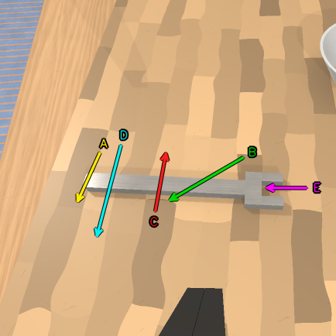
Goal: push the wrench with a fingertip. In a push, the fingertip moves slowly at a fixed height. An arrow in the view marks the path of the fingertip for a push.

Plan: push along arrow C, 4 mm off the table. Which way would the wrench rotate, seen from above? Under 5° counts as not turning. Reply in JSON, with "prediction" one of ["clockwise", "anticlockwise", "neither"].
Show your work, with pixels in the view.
The push goes from [155, 210] to [165, 153].
In the view, it goes mostly up.
The center of mass is at [193, 187].
The push's line passes left of the center of mass.
Pushing up, left of the center of mass, turns it clockwise.
Answer: {"prediction": "clockwise"}
